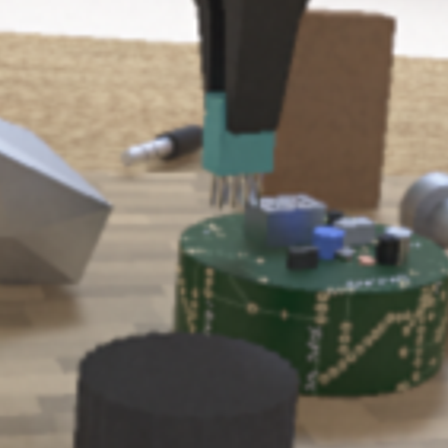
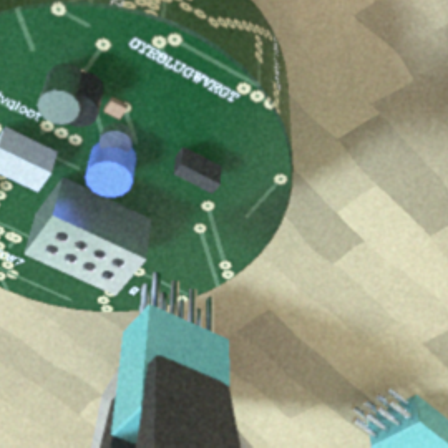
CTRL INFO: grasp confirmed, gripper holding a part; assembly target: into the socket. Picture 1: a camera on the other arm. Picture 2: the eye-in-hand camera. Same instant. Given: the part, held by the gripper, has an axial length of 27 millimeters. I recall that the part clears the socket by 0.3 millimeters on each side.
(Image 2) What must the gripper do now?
Move the part 16.2 mm to the left and 4.3 mm nearer to the camera. Then guide it straight in.
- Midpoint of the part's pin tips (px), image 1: (235, 205)
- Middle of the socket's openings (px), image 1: (286, 203)
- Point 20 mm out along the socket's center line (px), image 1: (292, 123)
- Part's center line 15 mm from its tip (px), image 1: (238, 143)
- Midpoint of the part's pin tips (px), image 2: (178, 293)
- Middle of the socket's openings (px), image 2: (85, 256)
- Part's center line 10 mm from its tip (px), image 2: (175, 342)
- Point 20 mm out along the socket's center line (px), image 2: (64, 357)
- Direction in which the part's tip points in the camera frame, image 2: [0.00, -0.56, 0.83]
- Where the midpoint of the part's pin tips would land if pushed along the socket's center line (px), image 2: (178, 287)
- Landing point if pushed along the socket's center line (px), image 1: (235, 210)

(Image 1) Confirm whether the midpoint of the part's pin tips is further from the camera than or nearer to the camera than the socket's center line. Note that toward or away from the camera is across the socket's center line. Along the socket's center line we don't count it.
Nearer

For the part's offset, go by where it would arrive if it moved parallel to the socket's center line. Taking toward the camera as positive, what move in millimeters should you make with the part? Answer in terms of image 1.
-11.4 mm
